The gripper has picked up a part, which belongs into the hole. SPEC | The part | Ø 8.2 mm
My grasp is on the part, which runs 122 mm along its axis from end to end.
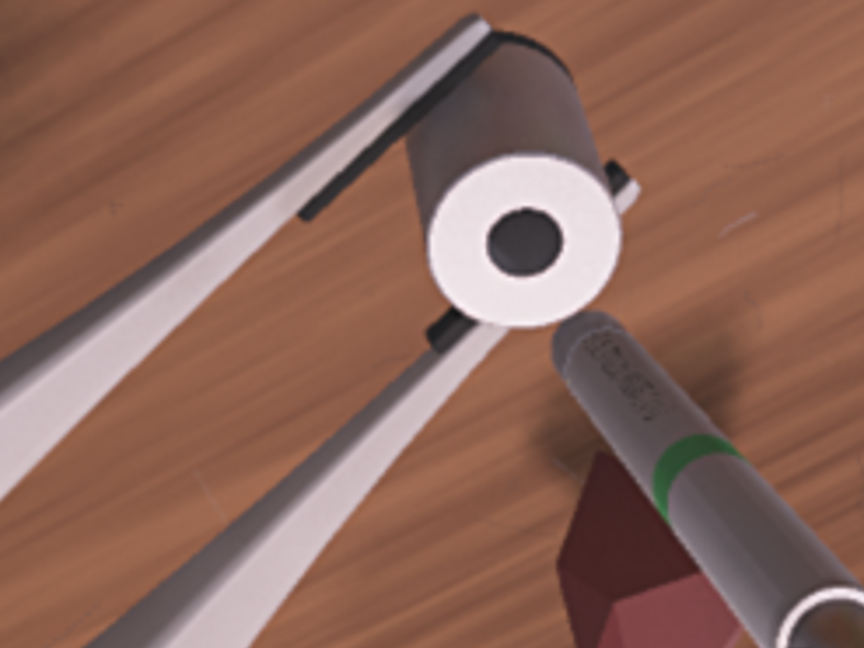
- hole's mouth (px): (524, 242)
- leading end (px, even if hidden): (588, 346)
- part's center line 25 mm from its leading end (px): (630, 398)
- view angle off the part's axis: 14.7°
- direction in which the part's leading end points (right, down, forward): [-0.19, -0.15, 0.97]
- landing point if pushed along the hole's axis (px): (552, 223)
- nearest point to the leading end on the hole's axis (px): (558, 367)

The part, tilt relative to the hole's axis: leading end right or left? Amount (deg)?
5.6° left

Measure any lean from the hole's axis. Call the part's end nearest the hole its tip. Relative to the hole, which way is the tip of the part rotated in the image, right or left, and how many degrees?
Left, 5.6 degrees

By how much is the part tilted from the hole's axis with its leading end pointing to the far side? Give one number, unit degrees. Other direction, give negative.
16.5

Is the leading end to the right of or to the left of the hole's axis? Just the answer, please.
right

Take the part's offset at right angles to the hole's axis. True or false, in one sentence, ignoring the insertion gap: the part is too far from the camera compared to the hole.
False, it is not too far from the camera.

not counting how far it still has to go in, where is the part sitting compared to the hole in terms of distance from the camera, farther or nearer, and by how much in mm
nearer, 1 mm
